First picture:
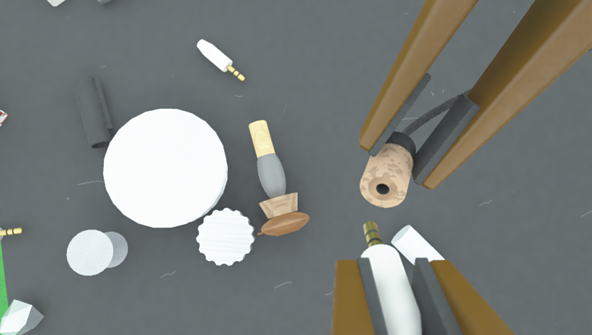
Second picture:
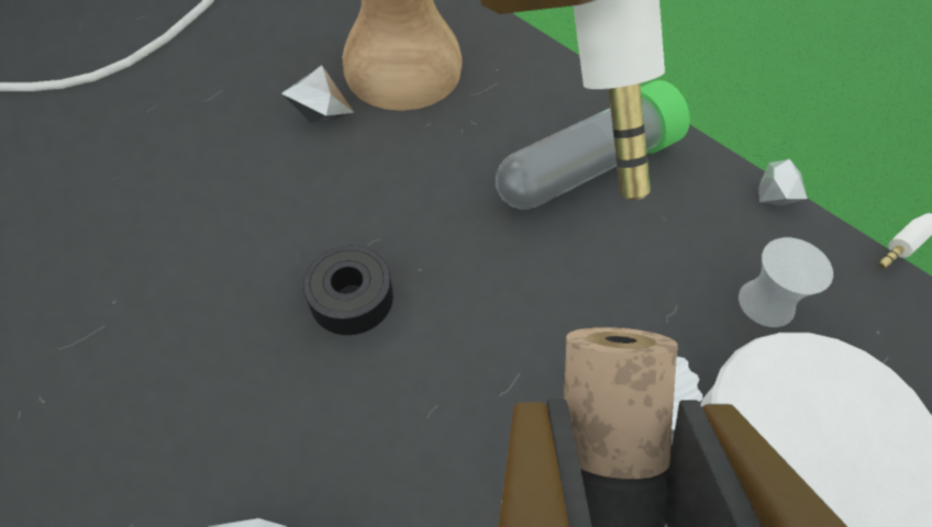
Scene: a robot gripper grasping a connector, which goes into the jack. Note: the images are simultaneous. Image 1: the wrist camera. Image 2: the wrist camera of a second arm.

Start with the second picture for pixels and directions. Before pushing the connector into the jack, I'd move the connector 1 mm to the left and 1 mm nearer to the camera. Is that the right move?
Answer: Not yet. That move goes the wrong way. Swing the connector's back end 8° to the right and 20° further from the camera, pivoting on its leading end. Move the connector 1 mm to the left and 1 mm further from the camera. Then push it straight in.
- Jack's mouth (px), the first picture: [382, 188]
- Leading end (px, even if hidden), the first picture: [369, 226]
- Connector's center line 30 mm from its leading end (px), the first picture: [395, 315]
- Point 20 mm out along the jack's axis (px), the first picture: [368, 234]
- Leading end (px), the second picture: [635, 196]
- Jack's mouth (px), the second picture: [620, 339]
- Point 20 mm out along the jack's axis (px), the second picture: [629, 178]
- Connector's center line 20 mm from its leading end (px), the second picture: [617, 21]
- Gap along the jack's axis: 18 mm
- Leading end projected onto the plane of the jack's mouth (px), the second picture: [627, 341]
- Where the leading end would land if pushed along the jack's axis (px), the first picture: [382, 185]
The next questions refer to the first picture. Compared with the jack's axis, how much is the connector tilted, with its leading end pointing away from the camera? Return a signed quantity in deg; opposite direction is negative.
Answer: 13
